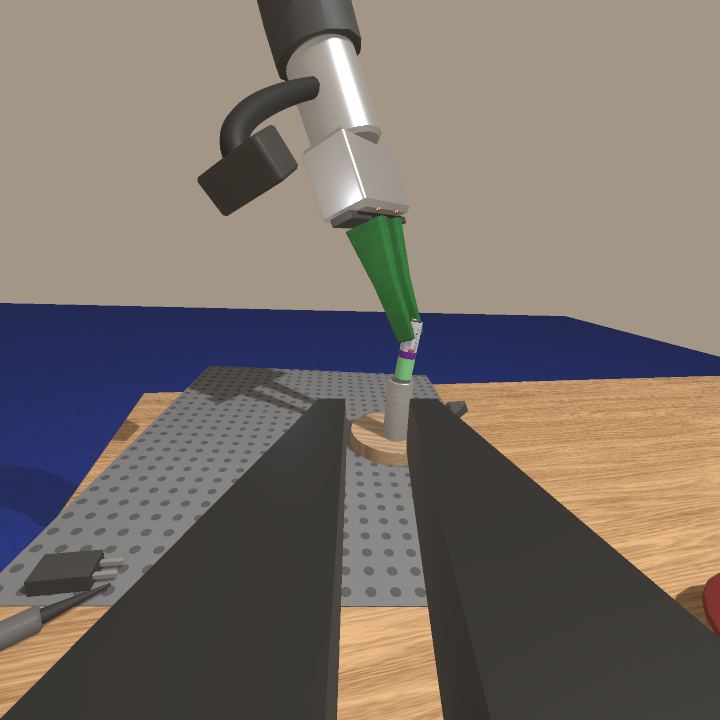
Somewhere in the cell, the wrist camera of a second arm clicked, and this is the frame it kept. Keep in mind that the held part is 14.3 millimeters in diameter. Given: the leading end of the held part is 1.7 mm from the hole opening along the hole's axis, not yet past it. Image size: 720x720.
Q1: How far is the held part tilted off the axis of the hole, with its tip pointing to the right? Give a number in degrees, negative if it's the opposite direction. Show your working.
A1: Tip at (402, 377)
50 mm back along its center line: (414, 320)
If it were straight, that would be at (408, 320)
The difference has a component of 5.5 px to the right
At about 1.23 px/mm, that's 5.5 / 1.23 = 4.5 mm
Its tail end leans asin(4.5 / 50) = 5° that way, so its tip points to the left
Answer: -5
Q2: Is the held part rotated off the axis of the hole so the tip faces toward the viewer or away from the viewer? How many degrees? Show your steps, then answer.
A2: If it were straight, the held part would be seen about 71° from end-on
It's seen about 73° from end-on
Its tail end leans 73 - 71 = 2° away from the viewer, so its tip points toward the viewer
Answer: Toward, 2°
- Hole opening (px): (400, 379)
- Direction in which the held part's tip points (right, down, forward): [-0.16, 0.96, 0.25]
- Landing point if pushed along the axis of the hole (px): (402, 379)
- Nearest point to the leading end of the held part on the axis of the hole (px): (401, 377)
